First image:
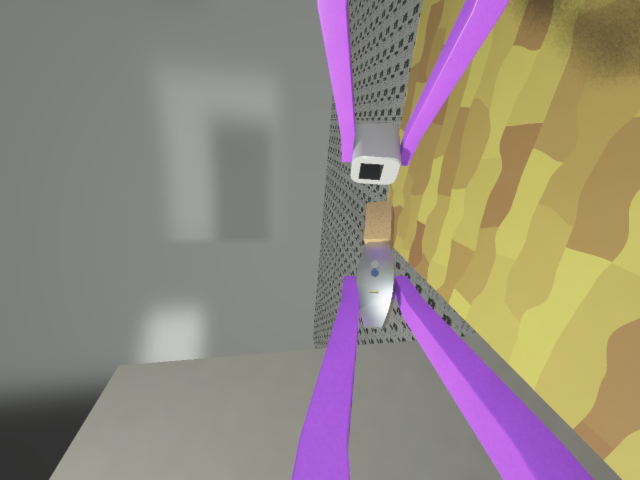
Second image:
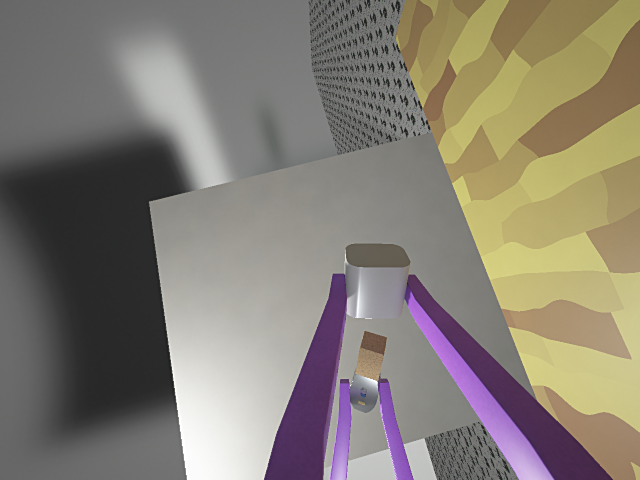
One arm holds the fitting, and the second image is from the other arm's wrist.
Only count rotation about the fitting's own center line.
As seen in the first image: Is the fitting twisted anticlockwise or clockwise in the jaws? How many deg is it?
Anticlockwise, 17.4°
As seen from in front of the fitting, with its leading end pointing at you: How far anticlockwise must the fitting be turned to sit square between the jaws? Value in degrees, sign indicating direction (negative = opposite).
17.4
